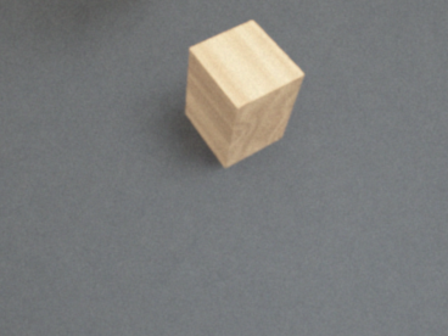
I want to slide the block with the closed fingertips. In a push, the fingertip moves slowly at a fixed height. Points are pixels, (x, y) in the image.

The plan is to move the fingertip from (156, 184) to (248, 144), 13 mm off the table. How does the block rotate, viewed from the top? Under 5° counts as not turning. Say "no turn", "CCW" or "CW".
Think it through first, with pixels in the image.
In the image, it goes mostly right.
The center of mass is at (238, 95). Projected to the push's height, it's at (235, 112).
The push's line passes below the center of mass.
Pushing right, below the center of mass, turns it counterclockwise.
Answer: CCW
